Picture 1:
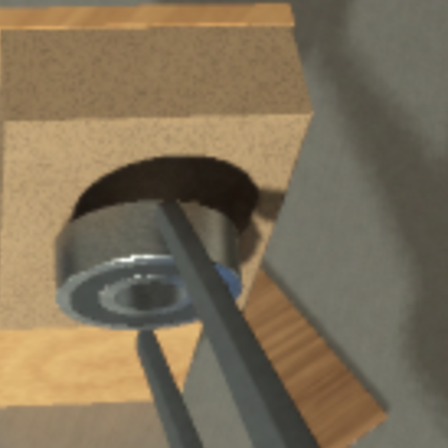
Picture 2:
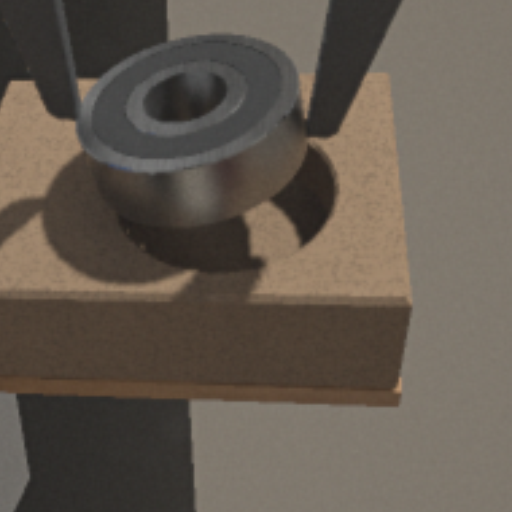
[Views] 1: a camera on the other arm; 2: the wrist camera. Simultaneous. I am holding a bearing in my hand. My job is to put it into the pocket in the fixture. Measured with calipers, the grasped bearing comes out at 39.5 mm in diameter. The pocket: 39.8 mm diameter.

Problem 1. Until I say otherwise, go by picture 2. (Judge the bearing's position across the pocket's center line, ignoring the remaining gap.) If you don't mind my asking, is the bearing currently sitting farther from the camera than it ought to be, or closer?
farther

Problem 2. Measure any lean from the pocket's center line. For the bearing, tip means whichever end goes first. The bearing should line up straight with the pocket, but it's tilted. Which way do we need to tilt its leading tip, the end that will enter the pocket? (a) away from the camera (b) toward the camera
a

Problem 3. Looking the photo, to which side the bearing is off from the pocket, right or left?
Left

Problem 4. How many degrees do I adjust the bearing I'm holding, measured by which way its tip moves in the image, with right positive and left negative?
-7°

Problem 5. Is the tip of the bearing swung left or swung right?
It's swung right.

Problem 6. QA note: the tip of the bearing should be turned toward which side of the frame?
Left
